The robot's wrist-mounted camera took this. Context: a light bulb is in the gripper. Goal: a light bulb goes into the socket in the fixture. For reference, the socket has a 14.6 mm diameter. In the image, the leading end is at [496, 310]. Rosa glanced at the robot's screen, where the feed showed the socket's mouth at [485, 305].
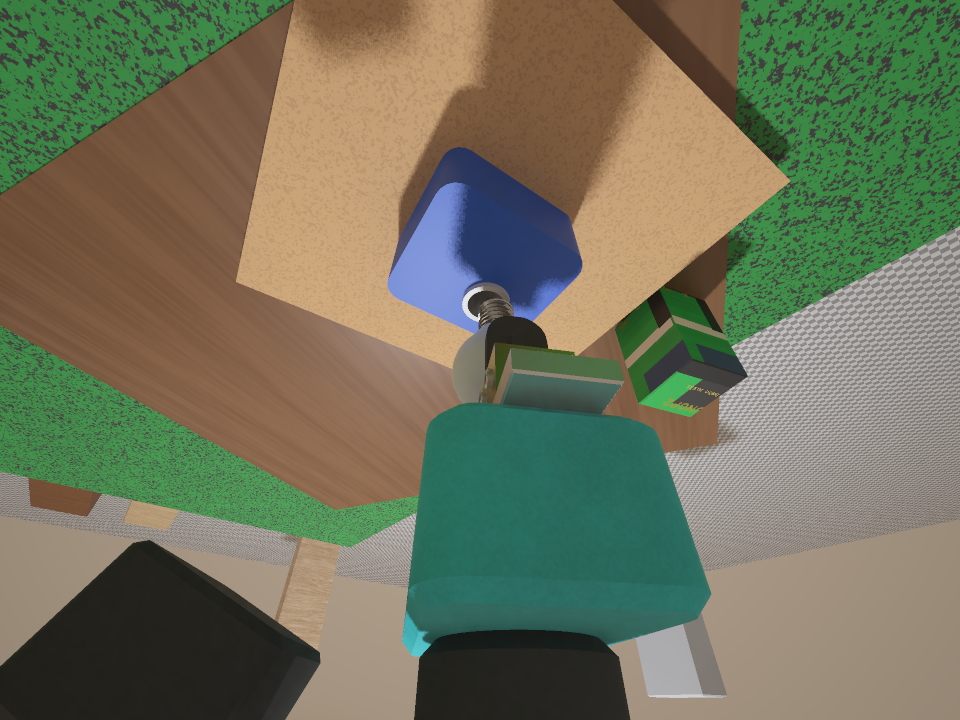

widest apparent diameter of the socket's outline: 37 px
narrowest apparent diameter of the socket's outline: 28 px
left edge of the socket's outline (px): [467, 305]
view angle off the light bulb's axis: 41°
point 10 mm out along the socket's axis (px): [486, 322]
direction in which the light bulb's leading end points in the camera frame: [0.01, -0.74, 0.67]
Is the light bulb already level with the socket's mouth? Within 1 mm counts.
no
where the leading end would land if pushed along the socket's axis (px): [496, 305]
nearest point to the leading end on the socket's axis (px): [486, 310]
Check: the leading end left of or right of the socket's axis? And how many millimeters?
right, 4.0 mm
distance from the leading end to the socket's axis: 4.0 mm
